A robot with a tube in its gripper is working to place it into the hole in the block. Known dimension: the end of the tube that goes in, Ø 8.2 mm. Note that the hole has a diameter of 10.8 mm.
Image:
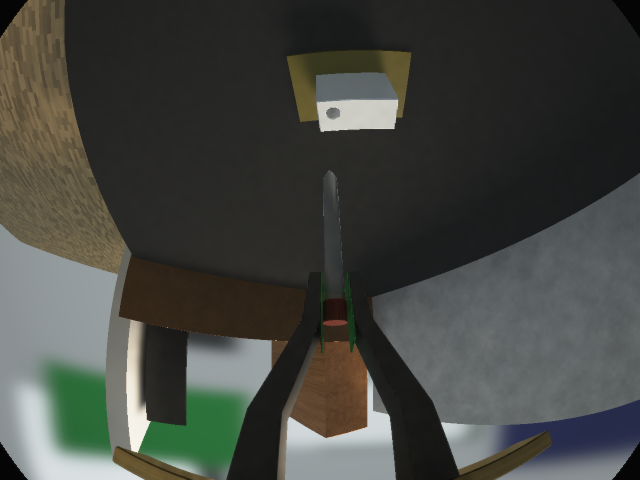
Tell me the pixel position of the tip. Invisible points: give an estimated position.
(329, 171)

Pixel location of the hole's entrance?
(333, 113)

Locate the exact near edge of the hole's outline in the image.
(332, 107)

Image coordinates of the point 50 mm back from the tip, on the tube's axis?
(332, 238)

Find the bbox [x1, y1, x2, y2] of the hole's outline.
[326, 107, 340, 118]

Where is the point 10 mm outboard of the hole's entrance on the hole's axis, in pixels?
(333, 120)

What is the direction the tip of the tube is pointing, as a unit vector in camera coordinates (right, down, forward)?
[0.00, -0.83, 0.55]

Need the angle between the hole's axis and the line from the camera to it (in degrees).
33.6 deg

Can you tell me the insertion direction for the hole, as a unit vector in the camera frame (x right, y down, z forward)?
[-0.01, -0.90, 0.43]

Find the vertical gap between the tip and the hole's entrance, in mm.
56.9 mm

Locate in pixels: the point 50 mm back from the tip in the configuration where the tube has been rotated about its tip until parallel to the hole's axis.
(332, 245)

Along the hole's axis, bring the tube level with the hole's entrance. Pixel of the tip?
(327, 118)

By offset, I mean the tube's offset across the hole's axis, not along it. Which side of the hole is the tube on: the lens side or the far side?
the far side

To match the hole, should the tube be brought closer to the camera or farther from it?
Closer

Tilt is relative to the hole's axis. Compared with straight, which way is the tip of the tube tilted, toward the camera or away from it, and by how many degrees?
Away from the camera, 8.0°

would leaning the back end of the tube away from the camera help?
yes

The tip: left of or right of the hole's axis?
Left

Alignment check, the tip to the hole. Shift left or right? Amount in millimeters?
Right, 5.0 mm

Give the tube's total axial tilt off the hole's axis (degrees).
8.0 deg
